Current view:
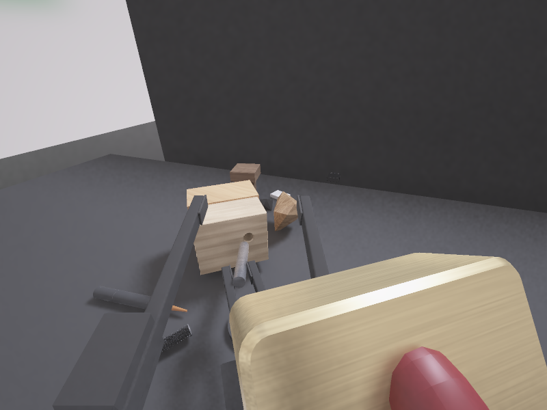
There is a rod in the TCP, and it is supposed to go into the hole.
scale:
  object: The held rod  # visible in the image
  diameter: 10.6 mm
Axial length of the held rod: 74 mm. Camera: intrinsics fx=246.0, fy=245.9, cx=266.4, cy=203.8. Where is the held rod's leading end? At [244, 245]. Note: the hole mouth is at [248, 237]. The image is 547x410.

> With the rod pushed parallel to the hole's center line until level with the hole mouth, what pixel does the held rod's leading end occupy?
[242, 241]
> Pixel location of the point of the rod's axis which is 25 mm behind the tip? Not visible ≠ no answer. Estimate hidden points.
[242, 255]
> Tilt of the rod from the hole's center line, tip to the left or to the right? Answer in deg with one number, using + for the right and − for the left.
10
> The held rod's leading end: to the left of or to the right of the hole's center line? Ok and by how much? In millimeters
7.7 mm left
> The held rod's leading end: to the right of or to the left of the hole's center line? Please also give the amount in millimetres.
7.7 mm left
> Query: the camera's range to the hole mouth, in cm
28.1 cm
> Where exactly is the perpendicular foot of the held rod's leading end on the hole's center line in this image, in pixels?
[250, 242]
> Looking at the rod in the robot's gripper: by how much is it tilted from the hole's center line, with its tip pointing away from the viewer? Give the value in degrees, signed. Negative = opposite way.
18
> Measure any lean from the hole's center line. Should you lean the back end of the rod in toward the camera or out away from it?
away
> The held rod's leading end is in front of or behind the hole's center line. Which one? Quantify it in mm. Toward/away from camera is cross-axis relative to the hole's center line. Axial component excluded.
2.0 mm behind
